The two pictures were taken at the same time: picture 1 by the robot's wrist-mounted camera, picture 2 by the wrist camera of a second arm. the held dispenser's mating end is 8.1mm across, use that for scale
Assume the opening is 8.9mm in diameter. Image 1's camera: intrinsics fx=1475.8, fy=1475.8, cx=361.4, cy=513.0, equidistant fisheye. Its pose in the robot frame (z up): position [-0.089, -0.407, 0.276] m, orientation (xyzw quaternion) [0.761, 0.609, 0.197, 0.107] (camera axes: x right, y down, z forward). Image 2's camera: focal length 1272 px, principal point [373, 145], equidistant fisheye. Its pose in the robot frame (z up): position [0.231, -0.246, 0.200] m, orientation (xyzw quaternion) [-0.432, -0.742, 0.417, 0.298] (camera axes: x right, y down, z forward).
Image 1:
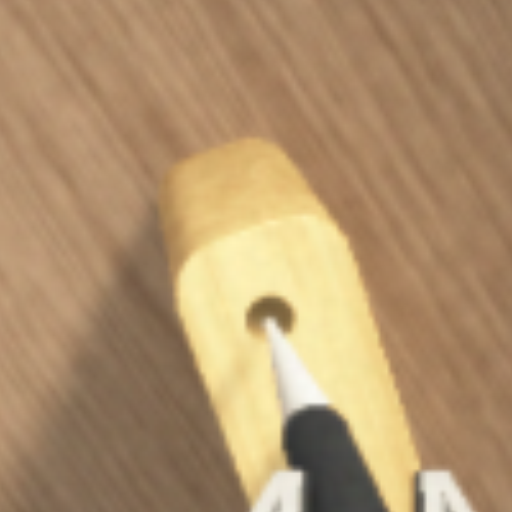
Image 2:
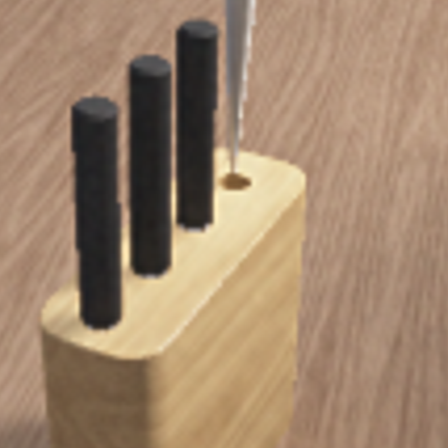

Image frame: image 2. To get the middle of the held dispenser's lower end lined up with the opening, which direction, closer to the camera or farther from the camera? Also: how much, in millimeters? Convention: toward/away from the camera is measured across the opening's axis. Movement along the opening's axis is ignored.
0.5 mm closer
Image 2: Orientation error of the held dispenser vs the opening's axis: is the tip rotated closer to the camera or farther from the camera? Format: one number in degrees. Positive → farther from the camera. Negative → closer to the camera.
0
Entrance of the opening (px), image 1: [270, 319]
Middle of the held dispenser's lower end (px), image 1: [268, 323]
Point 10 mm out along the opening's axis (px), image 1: [277, 336]
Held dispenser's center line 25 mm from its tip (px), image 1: [287, 368]
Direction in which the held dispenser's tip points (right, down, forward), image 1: [-0.17, -0.40, 0.90]
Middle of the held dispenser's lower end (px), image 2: [232, 172]
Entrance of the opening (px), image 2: [233, 182]
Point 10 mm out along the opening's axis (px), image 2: [235, 148]
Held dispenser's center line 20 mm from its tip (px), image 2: [235, 103]
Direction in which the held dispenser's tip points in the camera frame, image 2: [-0.09, 0.88, 0.48]
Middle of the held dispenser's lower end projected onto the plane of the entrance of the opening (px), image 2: [232, 181]
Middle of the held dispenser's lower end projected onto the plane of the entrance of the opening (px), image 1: [267, 319]
